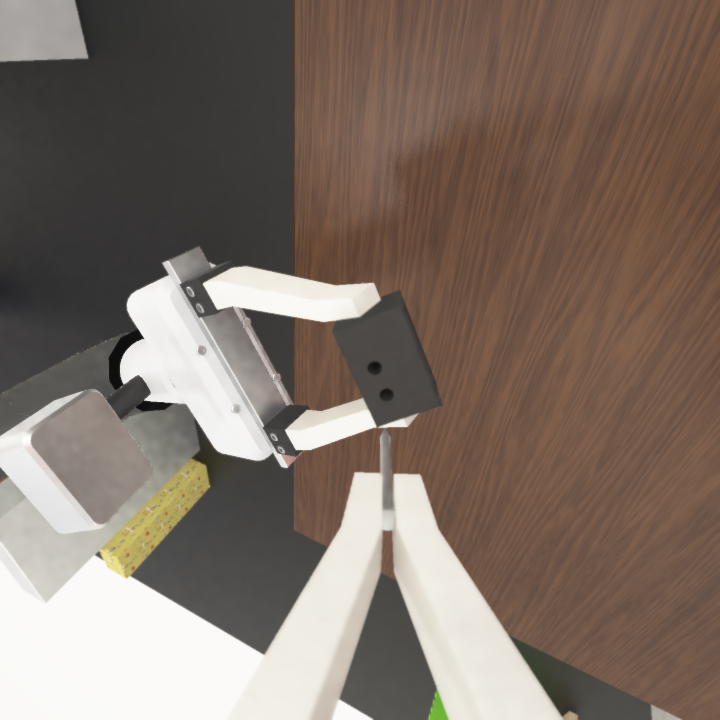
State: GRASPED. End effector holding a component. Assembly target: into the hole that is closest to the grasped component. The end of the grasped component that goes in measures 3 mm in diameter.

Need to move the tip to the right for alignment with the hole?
Yes
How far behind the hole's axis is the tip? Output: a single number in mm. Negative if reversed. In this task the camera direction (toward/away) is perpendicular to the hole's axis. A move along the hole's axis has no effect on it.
1
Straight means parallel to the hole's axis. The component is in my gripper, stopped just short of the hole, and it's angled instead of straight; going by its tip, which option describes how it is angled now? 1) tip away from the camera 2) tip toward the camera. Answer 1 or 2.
2
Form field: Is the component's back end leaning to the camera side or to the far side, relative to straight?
The back end leans 4° to the far side.
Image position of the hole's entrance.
[386, 395]
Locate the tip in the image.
[384, 428]
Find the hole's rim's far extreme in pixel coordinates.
[386, 401]
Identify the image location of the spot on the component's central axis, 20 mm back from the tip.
[386, 473]
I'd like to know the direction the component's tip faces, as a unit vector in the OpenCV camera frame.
[0.03, -0.46, 0.89]
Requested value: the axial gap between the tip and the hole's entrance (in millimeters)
20 mm
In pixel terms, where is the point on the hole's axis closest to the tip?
[388, 426]
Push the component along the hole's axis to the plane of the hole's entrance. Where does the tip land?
[383, 397]
